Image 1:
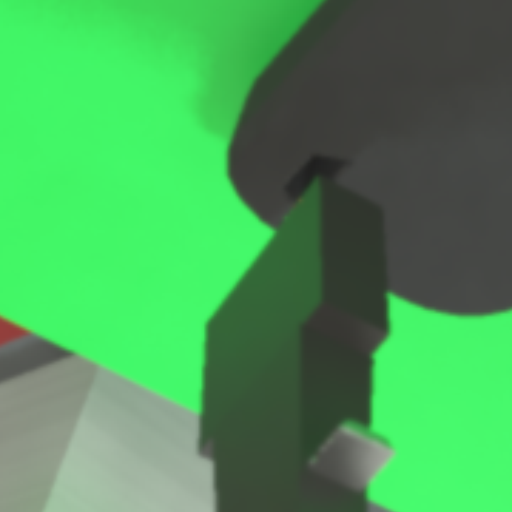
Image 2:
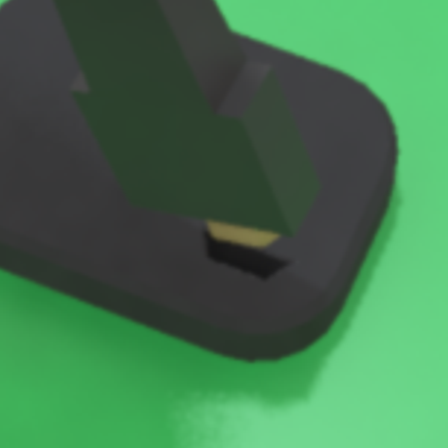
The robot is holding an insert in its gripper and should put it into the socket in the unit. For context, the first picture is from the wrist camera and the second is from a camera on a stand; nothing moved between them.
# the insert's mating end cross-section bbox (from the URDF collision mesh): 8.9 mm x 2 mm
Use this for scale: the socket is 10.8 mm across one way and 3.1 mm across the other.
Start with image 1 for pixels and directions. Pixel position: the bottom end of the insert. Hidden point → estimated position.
[291, 224]
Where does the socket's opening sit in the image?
[310, 180]
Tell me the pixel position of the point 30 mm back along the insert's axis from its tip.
[291, 432]
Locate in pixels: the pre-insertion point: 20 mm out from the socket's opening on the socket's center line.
[258, 341]
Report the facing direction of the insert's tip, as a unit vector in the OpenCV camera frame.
[0.00, -0.61, 0.79]
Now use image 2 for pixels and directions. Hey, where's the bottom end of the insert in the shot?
[243, 235]
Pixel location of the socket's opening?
[242, 256]
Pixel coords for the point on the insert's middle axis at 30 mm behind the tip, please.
[153, 45]
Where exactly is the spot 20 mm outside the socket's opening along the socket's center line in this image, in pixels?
[243, 168]
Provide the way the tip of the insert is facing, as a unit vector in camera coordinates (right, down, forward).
[0.30, 0.50, 0.81]
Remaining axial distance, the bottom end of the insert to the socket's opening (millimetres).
6 mm
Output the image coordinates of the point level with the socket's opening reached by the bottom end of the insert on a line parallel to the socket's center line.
[242, 259]
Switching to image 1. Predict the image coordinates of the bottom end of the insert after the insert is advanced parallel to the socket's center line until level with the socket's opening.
[306, 179]
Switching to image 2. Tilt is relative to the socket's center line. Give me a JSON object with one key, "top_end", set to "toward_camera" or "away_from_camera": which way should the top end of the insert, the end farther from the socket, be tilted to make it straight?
{"top_end": "toward_camera"}
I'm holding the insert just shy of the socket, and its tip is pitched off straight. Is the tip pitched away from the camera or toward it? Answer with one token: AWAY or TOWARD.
TOWARD
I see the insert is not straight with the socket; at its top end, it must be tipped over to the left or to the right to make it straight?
It must be tipped to the right.
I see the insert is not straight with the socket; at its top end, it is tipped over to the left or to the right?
It is tipped to the left.
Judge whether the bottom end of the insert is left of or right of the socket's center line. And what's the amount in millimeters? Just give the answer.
0 mm
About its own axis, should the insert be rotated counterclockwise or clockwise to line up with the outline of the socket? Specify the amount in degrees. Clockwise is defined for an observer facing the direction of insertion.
counterclockwise, 1.9°
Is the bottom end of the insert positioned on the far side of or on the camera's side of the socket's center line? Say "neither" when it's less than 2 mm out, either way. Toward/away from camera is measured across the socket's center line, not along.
neither
